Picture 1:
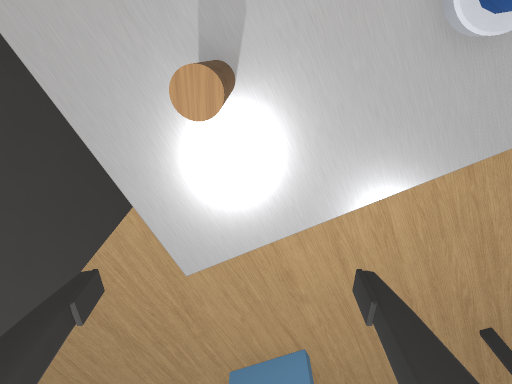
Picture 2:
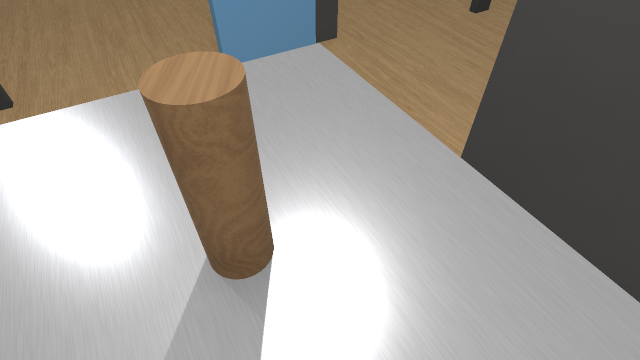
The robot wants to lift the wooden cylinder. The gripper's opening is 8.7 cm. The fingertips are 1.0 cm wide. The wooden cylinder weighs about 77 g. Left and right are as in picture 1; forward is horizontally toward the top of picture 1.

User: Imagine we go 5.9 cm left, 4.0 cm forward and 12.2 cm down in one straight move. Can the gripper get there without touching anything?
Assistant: Yes.
